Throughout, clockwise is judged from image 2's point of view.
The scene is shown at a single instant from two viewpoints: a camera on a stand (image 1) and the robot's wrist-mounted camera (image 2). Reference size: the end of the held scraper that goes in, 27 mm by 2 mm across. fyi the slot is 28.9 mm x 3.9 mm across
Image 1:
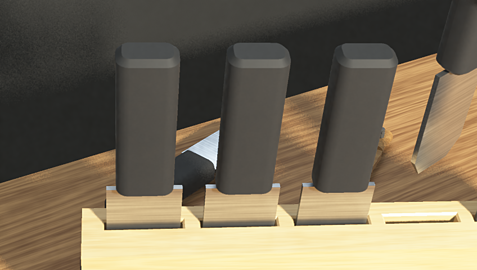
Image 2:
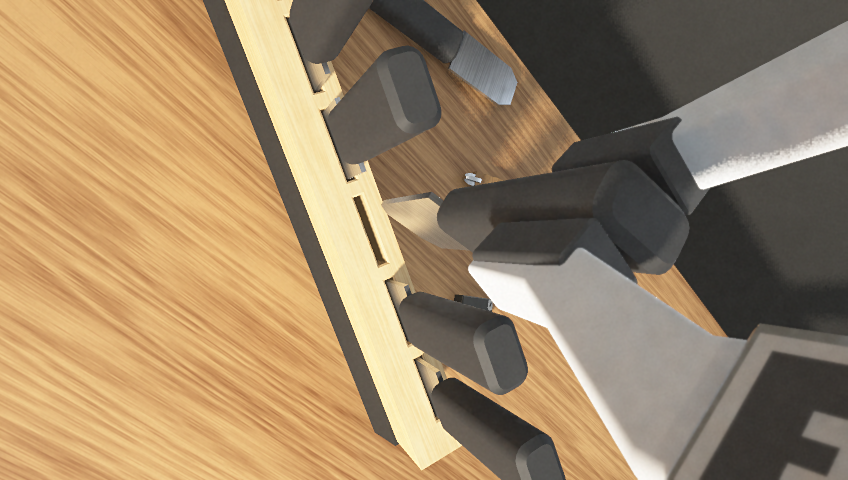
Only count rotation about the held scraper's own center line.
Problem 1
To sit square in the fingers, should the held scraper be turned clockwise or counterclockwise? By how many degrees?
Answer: clockwise, 15 degrees
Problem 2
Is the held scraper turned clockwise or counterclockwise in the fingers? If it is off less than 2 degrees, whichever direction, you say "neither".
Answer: counterclockwise
